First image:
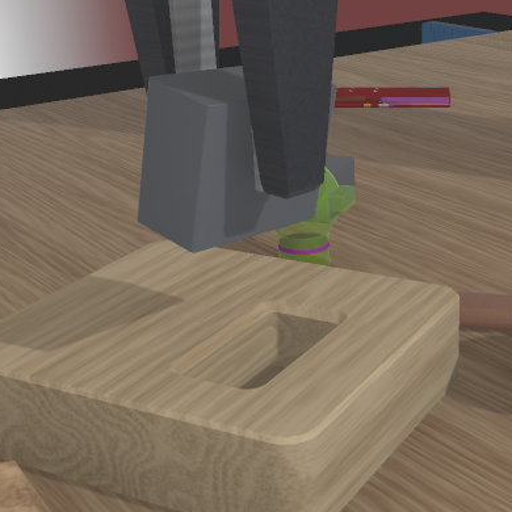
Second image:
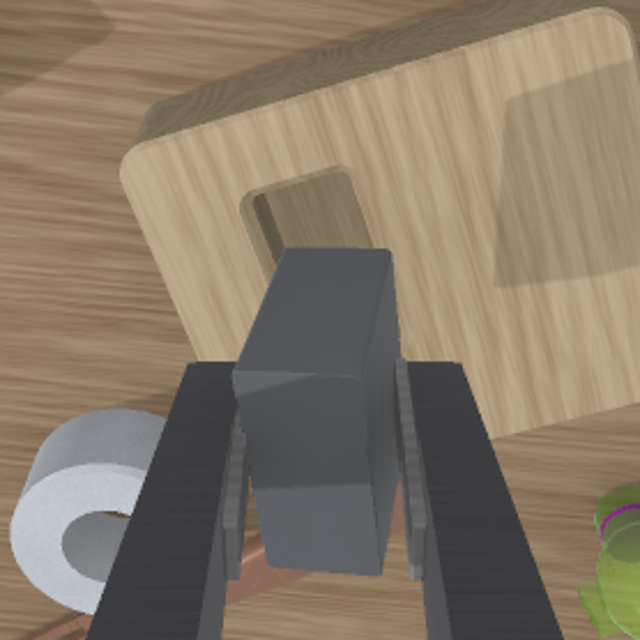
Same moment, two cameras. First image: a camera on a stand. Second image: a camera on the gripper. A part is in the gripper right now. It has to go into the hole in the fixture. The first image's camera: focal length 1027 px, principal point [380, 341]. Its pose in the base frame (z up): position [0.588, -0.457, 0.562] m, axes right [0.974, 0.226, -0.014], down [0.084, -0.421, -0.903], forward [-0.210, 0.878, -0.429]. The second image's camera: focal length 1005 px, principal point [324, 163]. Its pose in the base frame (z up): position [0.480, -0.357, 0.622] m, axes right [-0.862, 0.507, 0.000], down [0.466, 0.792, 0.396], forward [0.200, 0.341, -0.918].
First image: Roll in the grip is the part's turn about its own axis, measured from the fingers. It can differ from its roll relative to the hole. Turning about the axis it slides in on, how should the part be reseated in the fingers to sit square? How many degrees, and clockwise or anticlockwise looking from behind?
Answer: 6.1 degrees clockwise
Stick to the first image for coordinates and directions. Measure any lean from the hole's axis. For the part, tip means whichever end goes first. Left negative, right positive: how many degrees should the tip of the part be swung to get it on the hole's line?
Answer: 11.1°
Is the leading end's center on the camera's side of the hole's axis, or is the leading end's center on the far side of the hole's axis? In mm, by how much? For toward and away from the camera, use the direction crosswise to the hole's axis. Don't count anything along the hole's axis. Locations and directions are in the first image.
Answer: camera's side, 0.4 mm
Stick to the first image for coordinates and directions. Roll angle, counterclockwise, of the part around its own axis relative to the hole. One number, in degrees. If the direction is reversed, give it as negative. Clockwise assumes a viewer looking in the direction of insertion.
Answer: -11.9
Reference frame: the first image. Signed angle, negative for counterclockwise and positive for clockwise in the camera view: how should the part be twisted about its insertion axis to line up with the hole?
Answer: -11.9°
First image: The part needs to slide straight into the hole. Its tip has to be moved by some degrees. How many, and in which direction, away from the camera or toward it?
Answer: 5.5 degrees, toward the camera.
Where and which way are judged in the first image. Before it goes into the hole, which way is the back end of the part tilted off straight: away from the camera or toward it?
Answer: The back end is tilted 5.5° toward the camera.
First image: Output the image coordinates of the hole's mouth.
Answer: [262, 340]
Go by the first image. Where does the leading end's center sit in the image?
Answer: [229, 219]
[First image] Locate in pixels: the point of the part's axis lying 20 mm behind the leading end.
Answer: [243, 116]
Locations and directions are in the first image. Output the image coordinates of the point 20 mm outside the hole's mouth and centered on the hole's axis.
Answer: [255, 245]
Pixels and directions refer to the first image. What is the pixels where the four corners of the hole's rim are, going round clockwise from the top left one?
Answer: [176, 368], [271, 302], [340, 315], [252, 385]
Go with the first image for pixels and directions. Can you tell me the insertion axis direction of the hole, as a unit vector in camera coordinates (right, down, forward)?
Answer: [0.01, 0.90, 0.43]
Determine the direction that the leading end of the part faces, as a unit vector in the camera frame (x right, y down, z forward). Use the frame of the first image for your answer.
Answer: [-0.19, 0.86, 0.48]
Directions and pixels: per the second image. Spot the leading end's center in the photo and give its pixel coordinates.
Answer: [347, 342]
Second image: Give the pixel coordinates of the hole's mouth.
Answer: [329, 276]
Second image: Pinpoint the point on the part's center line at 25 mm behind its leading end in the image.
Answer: [312, 471]
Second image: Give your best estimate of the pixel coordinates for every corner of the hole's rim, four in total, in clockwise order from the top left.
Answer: [248, 202], [347, 173], [405, 345], [312, 370]
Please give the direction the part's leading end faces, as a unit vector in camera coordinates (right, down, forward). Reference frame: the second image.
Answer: [0.19, -0.47, 0.86]
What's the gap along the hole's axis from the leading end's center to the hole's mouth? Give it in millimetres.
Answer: 25.6 mm
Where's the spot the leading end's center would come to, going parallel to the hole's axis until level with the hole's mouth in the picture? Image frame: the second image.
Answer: [344, 256]
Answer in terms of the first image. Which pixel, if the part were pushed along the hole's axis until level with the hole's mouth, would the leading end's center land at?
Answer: [239, 343]
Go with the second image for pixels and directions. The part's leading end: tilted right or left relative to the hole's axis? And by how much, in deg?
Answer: right, 11.2°
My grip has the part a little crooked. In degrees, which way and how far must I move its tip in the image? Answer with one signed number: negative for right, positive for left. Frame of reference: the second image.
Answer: 11.2°
